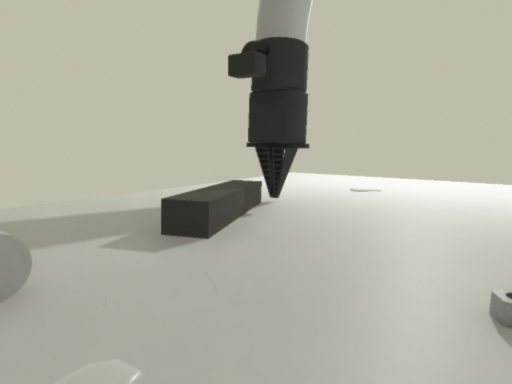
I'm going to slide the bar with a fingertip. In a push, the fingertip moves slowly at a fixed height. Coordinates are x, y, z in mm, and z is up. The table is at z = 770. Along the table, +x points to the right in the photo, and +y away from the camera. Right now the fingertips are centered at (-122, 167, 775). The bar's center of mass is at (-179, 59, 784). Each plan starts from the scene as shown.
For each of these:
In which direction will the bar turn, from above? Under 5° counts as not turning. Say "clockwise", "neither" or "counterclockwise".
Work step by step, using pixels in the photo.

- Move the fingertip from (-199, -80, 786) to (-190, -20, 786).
Center of mass: (224, 201)
Path: (173, 226) to (201, 211)
The line of the push goes through the center of mass.
That leaves almost no lever to turn it.
Answer: neither

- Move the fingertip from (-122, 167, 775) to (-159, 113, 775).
Center of mass: (224, 201)
Path: (274, 197) to (245, 202)
Looking along the push, its line passes 15 mm right of the center of mass.
Pushing on the right turns it counterclockwise.
Answer: counterclockwise

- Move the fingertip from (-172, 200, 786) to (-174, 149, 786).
Center of mass: (224, 201)
Path: (238, 185) to (234, 189)
The line of the push goes through the center of mass.
That leaves almost no lever to turn it.
Answer: neither

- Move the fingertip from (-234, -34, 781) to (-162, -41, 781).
Center of mass: (224, 201)
Path: (140, 218) to (235, 223)
Looking along the push, its line passes 98 mm right of the center of mass.
Pushing on the right turns it counterclockwise.
Answer: counterclockwise

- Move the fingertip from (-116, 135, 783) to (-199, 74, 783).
Center of mass: (224, 201)
Path: (280, 194) to (206, 198)
Looking along the push, its line passes 24 mm right of the center of mass.
Pushing on the right turns it counterclockwise.
Answer: counterclockwise

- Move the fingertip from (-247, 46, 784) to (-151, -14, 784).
Center of mass: (224, 201)
Path: (153, 199) to (250, 213)
Looking along the push, its line passes 48 mm right of the center of mass.
Pushing on the right turns it counterclockwise.
Answer: counterclockwise

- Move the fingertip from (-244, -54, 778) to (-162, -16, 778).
Center of mass: (224, 201)
Path: (118, 227) to (236, 221)
Looking along the push, its line passes 75 mm right of the center of mass.
Pushing on the right turns it counterclockwise.
Answer: counterclockwise
